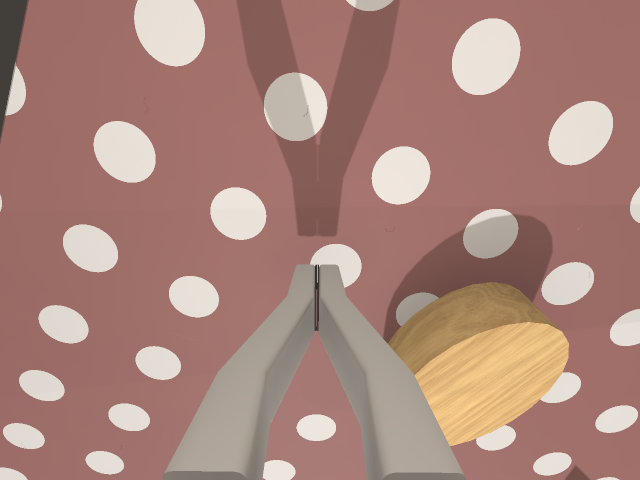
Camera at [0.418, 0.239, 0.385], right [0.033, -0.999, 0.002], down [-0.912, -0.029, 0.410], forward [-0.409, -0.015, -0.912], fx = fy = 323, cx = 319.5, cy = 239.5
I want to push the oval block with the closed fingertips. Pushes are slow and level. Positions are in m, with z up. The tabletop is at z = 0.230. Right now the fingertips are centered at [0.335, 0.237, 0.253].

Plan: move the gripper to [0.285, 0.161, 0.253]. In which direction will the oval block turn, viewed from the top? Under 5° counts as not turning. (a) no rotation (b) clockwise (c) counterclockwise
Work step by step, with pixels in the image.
The push goes from [317, 284] to [454, 366].
In the image, it goes mostly right.
The center of mass is at [460, 366]. Projected to the push's height, it's at [463, 373].
The push's line passes through the center of mass.
Pushing right, through the center of mass, slides it with almost no turn.
Answer: a

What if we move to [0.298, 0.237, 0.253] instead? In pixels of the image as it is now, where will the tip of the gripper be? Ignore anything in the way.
[315, 344]

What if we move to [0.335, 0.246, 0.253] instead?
[299, 283]

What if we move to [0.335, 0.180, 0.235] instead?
[425, 268]
